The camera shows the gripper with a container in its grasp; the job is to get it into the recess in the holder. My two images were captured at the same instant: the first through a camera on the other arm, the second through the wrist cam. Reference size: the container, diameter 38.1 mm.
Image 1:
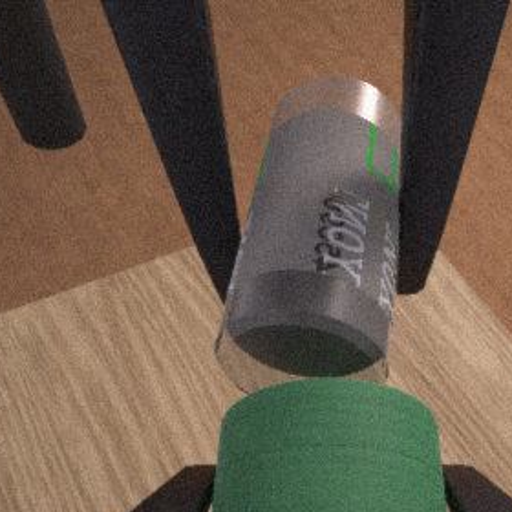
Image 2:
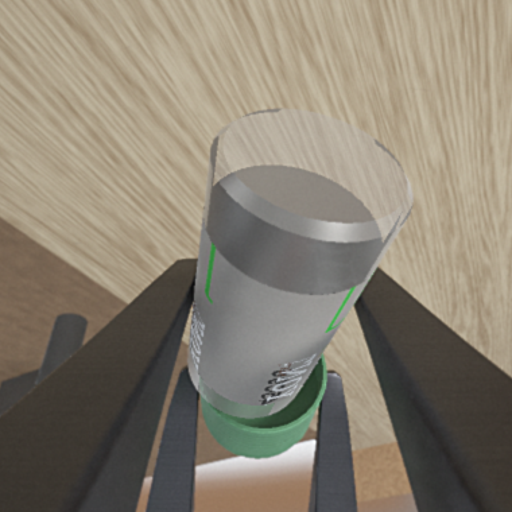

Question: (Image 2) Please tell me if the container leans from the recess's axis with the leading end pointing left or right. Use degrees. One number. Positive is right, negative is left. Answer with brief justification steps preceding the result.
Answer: Leading end at [247, 359]
50 mm back along its center line: [281, 259]
If it were straight, that would be at [257, 256]
The difference has a component of 24.2 px right
At about 4.31 px/mm, that's 24.2 / 4.31 = 5.6 mm
Its back end leans asin(5.6 / 50) = 6° that way, so its leading end points left
So: -6

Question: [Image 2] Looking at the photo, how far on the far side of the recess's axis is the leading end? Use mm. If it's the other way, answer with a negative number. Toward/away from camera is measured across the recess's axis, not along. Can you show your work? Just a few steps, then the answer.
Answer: Image 2: leading end at [247, 359], recess at [263, 364]
Image 1: leading end at [300, 375], recess at [329, 435]
Let g be the gap along the axis, d the offset away from image 2's camera, and s the offset to the right in image 2
s ≈ -5.8 mm
In image 2 it looks 0.7 mm out along the axis: 0.45 g + 0.89 d + 0.04 s = 0.7
In image 1 it looks 13.1 mm out along the axis: 0.89 g - 0.45 d + 0.05 s = 13.1
Solving: g = 12.4 mm, d = -5.2 mm
So: -5.2
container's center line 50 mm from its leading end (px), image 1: [326, 213]
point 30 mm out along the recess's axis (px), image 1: [329, 323]
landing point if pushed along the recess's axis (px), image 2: [245, 376]
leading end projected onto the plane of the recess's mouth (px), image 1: [298, 425]
